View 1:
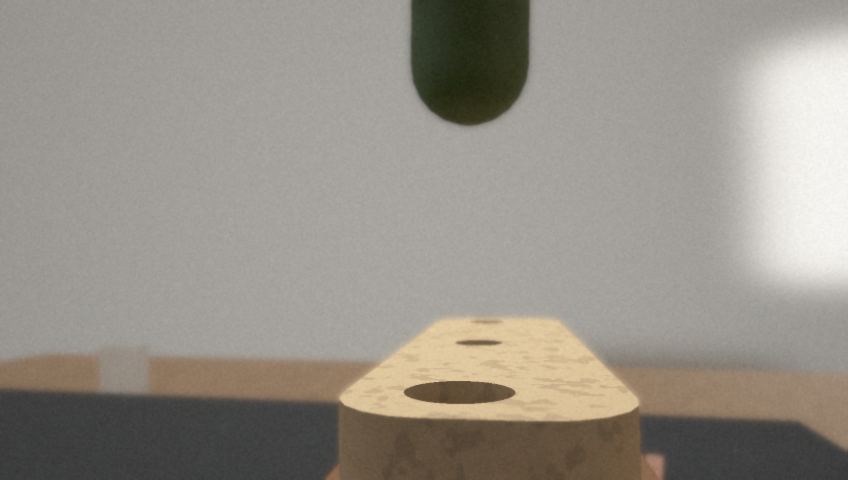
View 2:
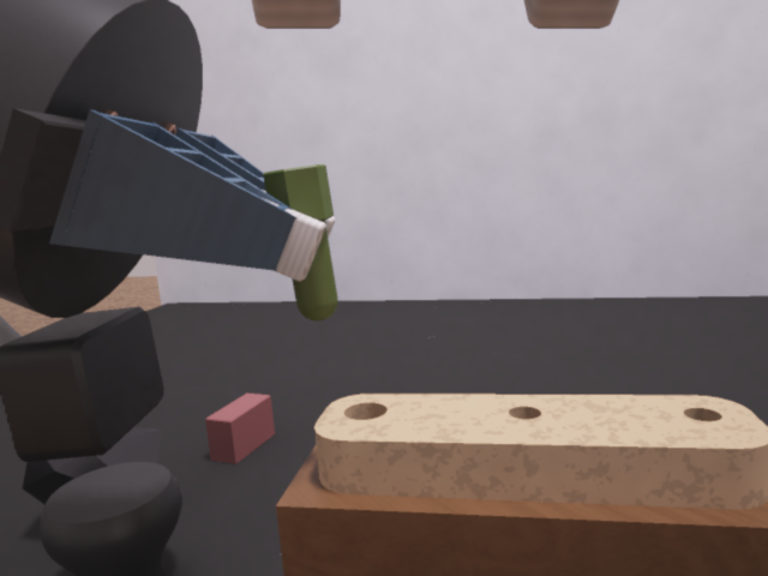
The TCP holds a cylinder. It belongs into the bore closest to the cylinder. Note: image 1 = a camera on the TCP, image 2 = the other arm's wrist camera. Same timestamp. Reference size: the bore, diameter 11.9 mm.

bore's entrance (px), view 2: (365, 410)
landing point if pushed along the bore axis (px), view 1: (473, 414)

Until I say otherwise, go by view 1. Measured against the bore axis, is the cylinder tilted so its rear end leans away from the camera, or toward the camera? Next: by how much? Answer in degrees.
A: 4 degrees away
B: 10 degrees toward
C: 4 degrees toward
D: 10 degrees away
C
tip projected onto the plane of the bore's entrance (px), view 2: (329, 413)

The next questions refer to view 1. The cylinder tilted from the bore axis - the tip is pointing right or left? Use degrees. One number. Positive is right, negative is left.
-1

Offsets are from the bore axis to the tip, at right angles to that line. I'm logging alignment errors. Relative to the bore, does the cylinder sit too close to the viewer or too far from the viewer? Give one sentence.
It sits too close to the viewer.

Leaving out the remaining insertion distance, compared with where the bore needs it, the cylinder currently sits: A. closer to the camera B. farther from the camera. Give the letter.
A

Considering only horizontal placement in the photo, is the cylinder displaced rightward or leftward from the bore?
It's displaced rightward.

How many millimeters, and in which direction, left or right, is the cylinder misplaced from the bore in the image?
1.3 mm, right
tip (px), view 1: (469, 124)
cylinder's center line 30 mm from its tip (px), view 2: (301, 206)
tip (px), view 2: (320, 319)
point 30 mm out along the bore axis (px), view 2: (357, 303)
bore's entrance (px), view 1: (459, 391)
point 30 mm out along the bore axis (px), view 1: (455, 114)
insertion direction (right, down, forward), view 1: [0.01, 1.00, -0.05]
